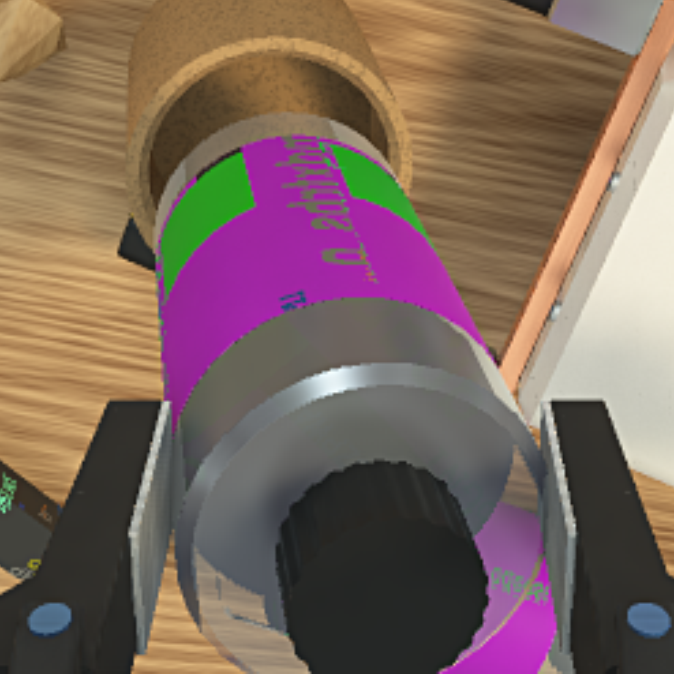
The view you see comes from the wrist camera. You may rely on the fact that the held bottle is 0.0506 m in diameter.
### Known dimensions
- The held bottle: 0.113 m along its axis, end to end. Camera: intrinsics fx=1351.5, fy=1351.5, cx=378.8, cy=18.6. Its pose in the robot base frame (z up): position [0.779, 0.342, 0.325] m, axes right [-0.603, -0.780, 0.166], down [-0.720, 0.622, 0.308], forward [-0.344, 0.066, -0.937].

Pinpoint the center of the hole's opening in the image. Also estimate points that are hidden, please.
[271, 173]
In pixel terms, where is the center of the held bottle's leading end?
[280, 227]
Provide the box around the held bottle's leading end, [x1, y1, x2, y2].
[164, 119, 394, 331]
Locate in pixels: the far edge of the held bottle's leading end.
[303, 328]
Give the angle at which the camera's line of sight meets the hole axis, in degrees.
25
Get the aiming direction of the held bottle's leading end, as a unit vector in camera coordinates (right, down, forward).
[-0.19, -0.26, 0.95]
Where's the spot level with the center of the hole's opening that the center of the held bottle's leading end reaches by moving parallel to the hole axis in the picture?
[272, 188]
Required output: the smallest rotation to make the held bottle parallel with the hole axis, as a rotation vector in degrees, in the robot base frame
[-3, -1, 0]
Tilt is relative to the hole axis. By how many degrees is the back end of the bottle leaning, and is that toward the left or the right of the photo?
2°, toward the right.
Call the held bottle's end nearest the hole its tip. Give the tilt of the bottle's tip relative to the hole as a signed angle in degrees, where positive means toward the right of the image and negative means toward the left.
-2°
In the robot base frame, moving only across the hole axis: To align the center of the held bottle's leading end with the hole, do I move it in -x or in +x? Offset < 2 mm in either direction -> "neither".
+x
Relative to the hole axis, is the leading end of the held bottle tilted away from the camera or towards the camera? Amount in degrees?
2° away
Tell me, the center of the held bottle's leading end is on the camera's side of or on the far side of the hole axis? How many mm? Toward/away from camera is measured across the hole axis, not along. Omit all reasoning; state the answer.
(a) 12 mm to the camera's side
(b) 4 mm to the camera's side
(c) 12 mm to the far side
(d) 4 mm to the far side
d
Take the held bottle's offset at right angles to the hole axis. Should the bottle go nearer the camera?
Yes
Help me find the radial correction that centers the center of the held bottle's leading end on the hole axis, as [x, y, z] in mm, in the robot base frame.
[2.9, -2.2, 0.0]
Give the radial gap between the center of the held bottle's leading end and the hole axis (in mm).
4
